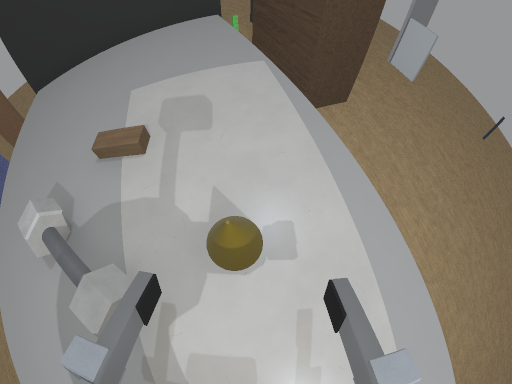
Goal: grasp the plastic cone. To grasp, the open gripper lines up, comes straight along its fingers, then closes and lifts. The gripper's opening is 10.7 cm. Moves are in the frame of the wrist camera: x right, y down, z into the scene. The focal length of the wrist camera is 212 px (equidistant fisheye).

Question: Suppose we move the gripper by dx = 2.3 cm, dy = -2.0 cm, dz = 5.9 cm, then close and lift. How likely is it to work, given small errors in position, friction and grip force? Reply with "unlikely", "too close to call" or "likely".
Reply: too close to call

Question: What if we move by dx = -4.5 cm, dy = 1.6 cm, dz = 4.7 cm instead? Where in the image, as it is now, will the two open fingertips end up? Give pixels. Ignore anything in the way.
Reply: [139, 273] and [255, 283]

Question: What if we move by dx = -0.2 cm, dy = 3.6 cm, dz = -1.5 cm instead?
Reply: [156, 339] and [322, 346]

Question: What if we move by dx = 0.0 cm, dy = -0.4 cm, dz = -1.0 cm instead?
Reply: [151, 284] and [330, 290]

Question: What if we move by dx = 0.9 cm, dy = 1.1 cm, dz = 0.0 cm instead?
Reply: [173, 300] and [336, 302]
